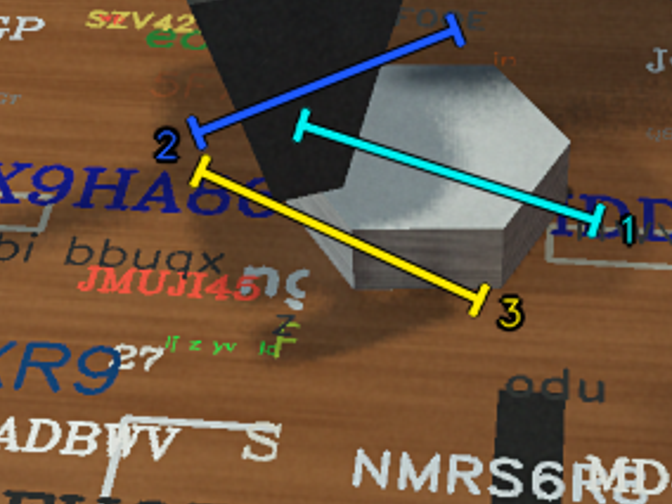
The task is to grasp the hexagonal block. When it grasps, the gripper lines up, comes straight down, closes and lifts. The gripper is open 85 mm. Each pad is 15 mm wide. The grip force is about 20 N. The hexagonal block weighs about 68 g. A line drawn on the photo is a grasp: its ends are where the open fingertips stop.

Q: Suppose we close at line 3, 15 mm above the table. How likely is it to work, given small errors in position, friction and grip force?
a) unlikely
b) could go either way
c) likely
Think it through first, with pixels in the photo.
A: Open fingertips: (200, 171) and (479, 299)
Way in: clear.
The fingers overlap it by 6 mm from their tips.
They meet a corner or a slope.
That's too steep for friction to hold.
Answer: a
